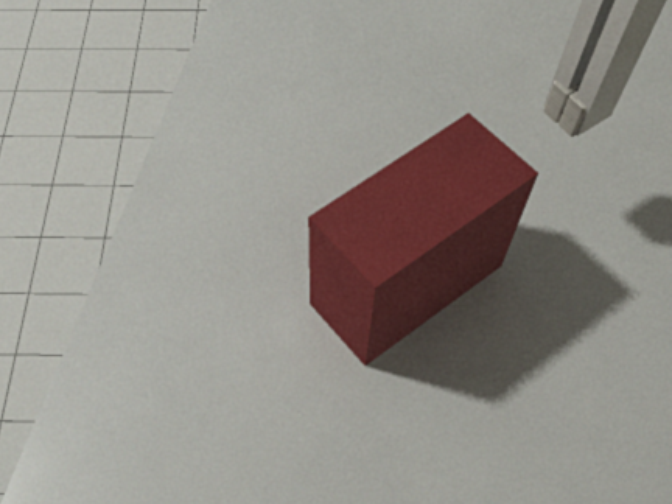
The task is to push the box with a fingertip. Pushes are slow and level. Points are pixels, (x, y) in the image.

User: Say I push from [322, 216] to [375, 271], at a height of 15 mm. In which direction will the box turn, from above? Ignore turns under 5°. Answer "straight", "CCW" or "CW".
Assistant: CCW
